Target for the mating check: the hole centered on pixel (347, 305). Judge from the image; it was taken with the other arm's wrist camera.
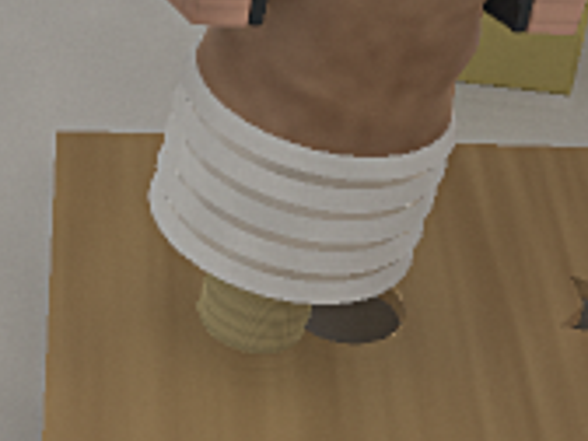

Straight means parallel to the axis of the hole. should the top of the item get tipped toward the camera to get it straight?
yes
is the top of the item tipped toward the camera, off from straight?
no
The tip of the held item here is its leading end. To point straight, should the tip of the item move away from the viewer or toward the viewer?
away
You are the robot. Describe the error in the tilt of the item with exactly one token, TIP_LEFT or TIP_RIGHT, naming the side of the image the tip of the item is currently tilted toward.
TIP_LEFT
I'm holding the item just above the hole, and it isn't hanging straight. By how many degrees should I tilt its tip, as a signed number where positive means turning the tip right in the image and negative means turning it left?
8.5°
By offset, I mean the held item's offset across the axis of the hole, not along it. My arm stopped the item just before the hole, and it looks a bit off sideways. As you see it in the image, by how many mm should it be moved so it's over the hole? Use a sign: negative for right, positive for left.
-11.0 mm
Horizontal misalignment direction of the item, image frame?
left
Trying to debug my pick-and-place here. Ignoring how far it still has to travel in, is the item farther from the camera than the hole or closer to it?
Closer
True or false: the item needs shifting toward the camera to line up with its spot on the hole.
False
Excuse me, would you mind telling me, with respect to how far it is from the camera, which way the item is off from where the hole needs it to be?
Too near the camera
